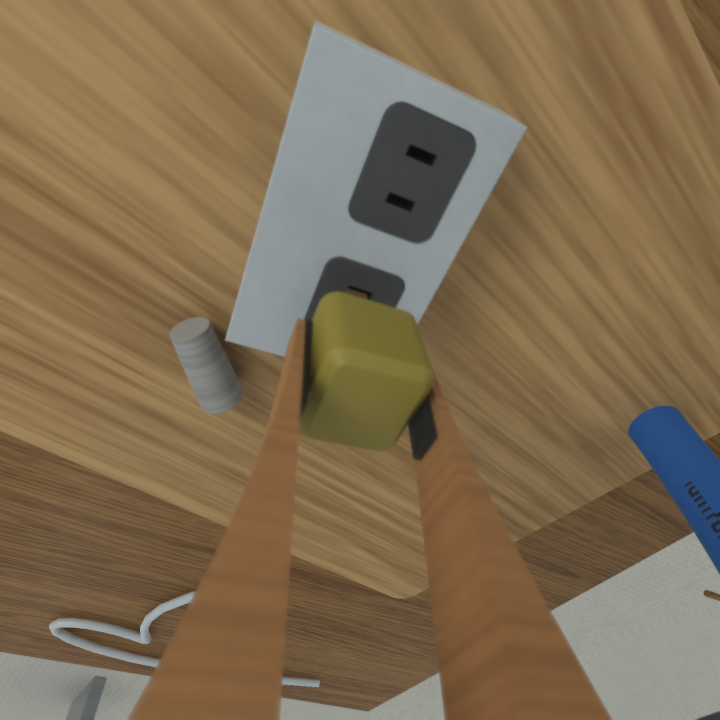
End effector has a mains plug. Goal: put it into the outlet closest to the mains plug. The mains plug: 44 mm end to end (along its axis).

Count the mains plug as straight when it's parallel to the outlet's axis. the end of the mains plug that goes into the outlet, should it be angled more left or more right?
right
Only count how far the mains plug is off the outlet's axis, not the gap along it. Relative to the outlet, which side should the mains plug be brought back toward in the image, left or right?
Right
